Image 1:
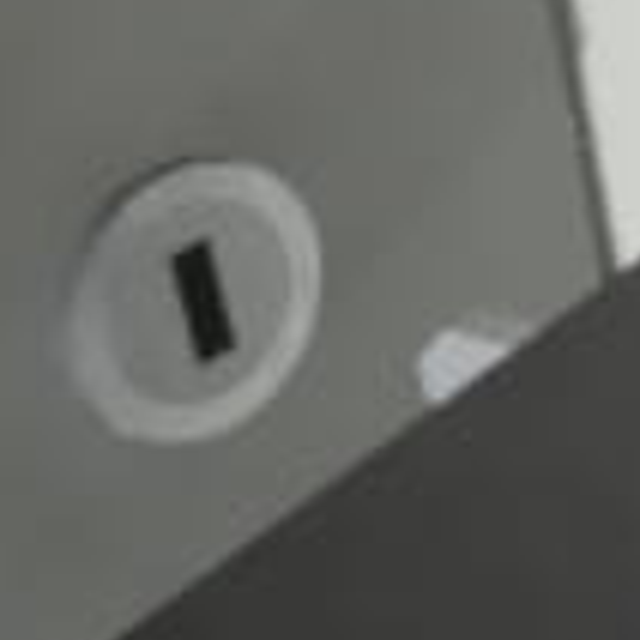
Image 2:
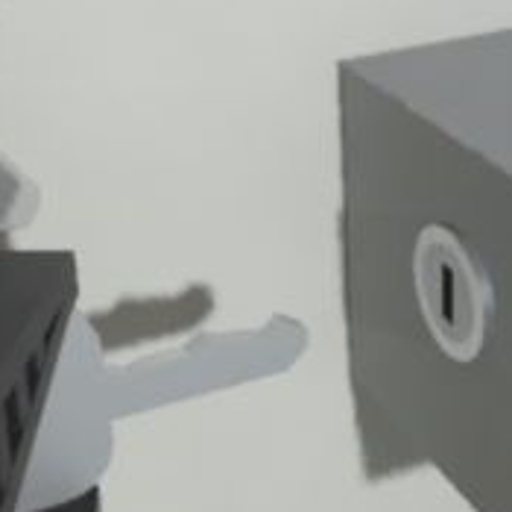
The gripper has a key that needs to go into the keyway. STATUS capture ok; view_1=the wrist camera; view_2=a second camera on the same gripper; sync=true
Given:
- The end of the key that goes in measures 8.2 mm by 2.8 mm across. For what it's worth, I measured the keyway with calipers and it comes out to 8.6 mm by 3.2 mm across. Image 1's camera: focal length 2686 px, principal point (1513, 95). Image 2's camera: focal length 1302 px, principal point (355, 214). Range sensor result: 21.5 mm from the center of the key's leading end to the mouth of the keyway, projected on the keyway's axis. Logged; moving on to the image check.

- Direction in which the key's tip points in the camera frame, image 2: [0.90, -0.21, 0.39]
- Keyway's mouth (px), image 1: (202, 301)
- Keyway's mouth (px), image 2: (447, 293)

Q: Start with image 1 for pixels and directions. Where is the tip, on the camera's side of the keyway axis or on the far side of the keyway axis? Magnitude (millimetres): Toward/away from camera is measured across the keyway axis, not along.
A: 0.0 mm

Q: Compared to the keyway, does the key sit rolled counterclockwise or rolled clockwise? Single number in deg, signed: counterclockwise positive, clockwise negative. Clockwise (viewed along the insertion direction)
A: 0

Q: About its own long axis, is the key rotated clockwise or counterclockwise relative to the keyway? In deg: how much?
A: 0 degrees
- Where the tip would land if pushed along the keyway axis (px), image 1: (202, 301)
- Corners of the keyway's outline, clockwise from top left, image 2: (441, 260), (453, 270), (453, 326), (441, 315)
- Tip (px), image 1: (438, 367)
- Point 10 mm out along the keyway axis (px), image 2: (382, 311)
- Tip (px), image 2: (303, 333)
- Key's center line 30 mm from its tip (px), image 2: (78, 394)
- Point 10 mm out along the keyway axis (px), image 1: (309, 331)
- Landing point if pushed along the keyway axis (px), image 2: (447, 293)

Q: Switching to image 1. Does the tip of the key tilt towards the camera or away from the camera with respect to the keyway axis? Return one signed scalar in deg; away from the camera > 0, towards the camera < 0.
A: 0

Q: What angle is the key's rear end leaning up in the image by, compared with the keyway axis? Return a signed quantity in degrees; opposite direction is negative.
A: 0

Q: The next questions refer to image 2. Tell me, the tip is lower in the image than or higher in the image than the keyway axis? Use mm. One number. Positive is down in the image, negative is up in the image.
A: 0.0
